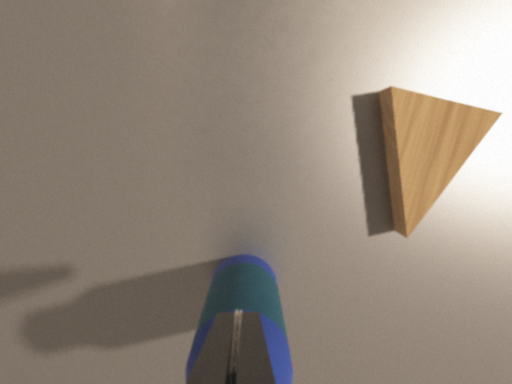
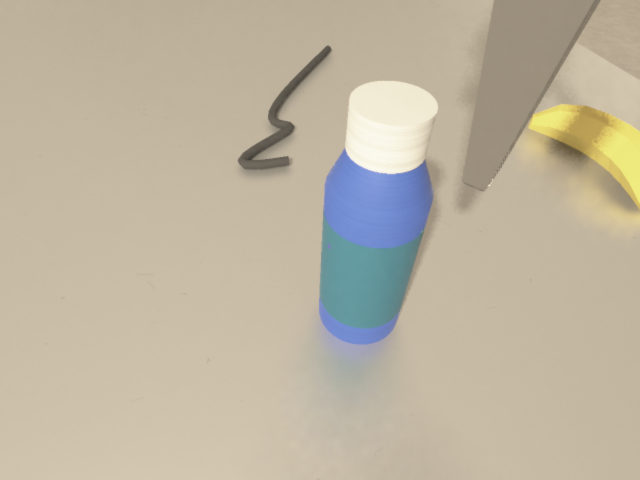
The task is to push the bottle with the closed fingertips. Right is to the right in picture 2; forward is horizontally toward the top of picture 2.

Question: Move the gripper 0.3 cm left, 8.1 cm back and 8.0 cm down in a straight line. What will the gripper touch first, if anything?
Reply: Nothing
